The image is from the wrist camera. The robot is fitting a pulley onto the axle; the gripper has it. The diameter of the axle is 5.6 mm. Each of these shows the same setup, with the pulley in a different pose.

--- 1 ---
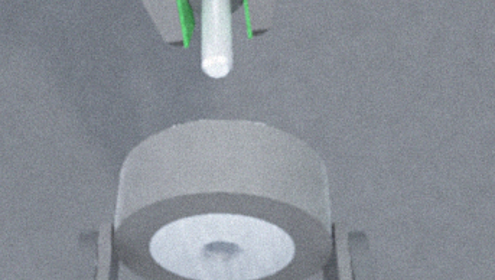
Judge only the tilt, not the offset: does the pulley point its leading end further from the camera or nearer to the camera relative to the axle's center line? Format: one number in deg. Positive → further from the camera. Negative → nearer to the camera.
3
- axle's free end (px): [217, 69]
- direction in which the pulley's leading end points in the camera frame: [0.04, -0.86, 0.51]

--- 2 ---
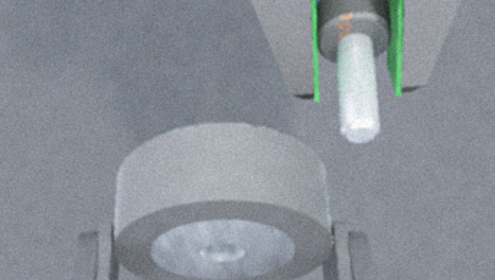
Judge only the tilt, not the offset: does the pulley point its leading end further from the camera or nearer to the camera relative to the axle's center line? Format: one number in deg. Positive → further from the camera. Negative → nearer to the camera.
-1
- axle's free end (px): [360, 134]
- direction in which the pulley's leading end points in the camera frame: [0.00, -0.89, 0.46]

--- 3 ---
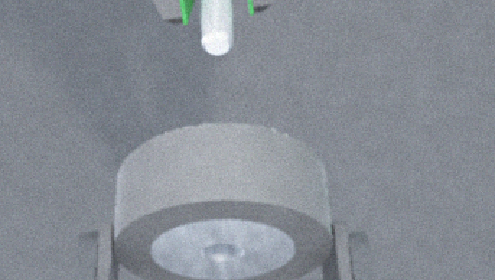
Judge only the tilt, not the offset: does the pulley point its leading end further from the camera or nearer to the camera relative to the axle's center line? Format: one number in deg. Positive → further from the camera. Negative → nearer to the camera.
0
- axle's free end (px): [217, 46]
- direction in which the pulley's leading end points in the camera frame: [0.00, -0.89, 0.46]

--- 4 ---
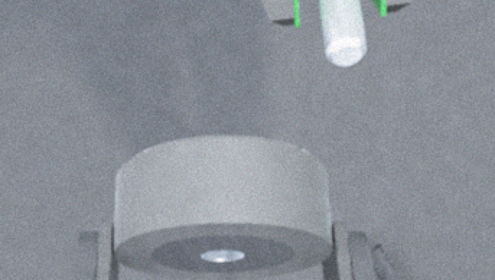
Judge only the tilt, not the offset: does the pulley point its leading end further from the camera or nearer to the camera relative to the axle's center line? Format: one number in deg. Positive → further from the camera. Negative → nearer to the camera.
-9
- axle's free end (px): [346, 56]
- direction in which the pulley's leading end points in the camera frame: [-0.01, -0.95, 0.31]
